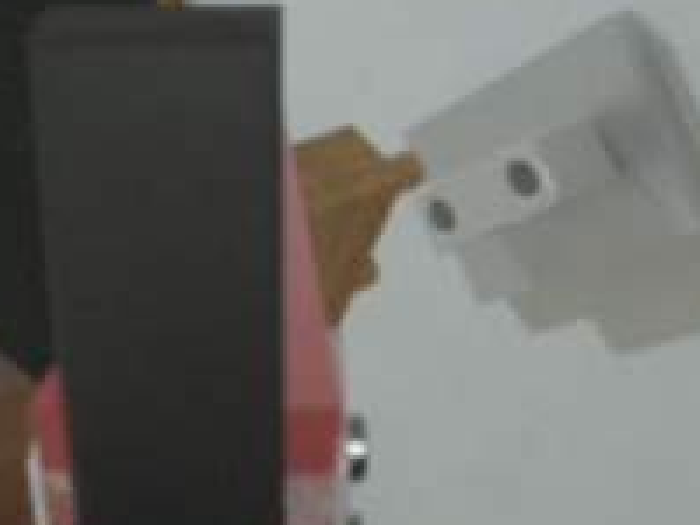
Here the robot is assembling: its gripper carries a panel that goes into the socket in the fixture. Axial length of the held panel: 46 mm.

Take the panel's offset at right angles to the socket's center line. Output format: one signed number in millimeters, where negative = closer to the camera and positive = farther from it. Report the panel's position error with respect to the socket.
-4

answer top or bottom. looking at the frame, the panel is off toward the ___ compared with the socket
top

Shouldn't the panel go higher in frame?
No

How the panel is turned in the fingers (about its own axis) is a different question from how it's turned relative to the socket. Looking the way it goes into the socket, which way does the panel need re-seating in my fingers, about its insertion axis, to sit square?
Counterclockwise

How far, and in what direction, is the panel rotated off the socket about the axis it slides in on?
29 degrees counterclockwise
